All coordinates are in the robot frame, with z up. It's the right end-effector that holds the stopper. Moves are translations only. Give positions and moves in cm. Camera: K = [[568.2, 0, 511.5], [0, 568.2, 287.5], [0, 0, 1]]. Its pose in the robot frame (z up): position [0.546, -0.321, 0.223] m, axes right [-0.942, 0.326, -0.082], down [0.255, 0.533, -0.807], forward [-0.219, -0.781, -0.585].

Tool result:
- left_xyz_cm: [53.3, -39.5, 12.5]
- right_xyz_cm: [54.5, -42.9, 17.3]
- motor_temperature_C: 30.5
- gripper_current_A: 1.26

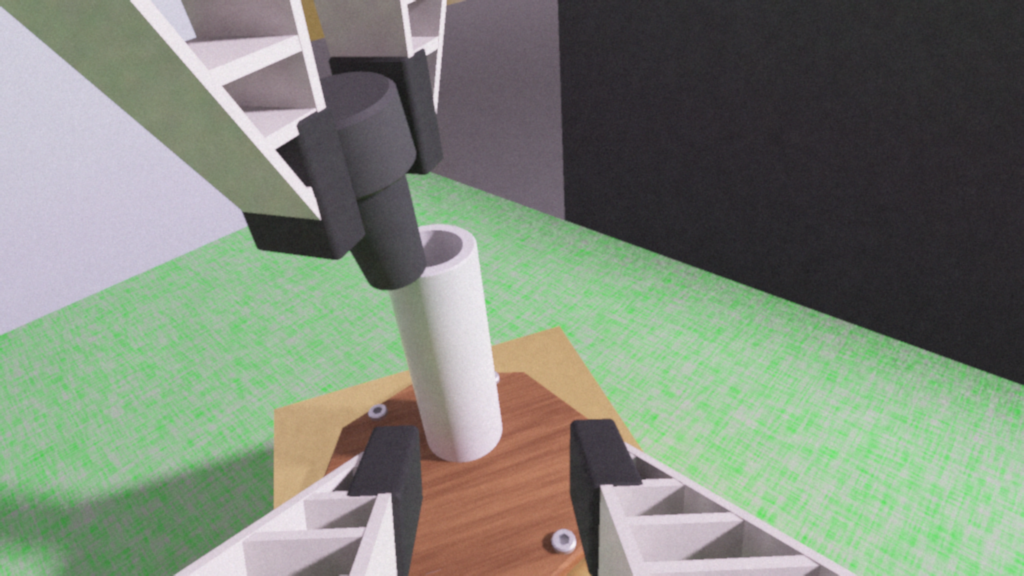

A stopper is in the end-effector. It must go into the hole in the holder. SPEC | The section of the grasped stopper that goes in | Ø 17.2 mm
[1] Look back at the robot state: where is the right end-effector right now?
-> [54.5, -42.9, 17.3]
